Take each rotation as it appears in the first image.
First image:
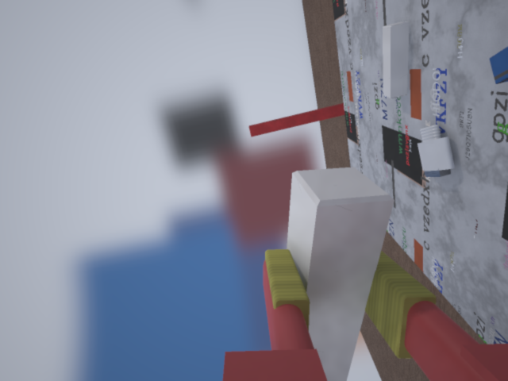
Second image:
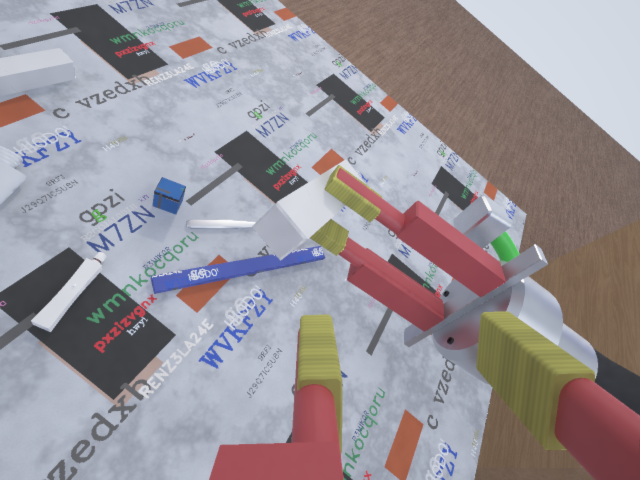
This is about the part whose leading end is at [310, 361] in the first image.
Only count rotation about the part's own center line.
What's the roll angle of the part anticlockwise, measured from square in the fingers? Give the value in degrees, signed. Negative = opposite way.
8
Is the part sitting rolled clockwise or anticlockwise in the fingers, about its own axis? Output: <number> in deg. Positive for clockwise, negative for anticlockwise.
-8
